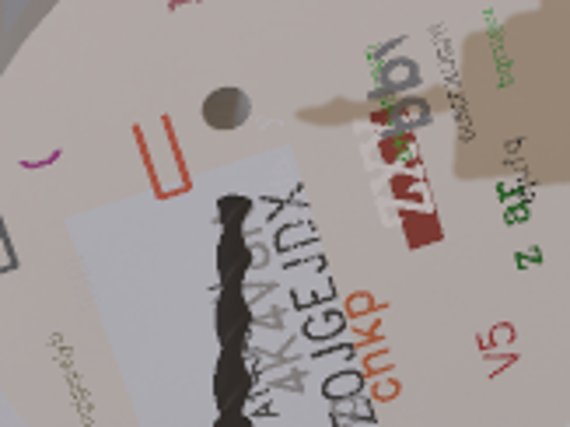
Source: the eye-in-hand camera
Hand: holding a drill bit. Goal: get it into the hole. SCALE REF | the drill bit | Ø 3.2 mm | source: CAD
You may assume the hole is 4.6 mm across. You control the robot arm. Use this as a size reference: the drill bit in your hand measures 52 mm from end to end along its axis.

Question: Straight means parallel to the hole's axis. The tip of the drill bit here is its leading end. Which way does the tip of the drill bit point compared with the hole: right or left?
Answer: Right
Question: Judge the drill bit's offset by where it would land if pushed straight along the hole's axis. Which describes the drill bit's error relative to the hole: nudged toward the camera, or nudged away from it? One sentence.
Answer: It's nudged away from the camera.
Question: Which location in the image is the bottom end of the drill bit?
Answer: (235, 201)
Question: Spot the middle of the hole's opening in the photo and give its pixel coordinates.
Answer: (227, 109)
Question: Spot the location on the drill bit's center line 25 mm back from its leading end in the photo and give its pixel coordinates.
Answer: (233, 393)
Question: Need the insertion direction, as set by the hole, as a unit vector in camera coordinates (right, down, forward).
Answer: [-0.15, -0.33, 0.93]
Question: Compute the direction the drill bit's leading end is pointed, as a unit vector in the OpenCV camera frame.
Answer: [0.00, -0.38, 0.93]
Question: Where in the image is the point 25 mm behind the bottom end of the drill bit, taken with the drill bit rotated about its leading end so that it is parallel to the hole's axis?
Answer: (283, 377)
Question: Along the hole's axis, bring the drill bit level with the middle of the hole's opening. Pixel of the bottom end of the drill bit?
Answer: (216, 130)
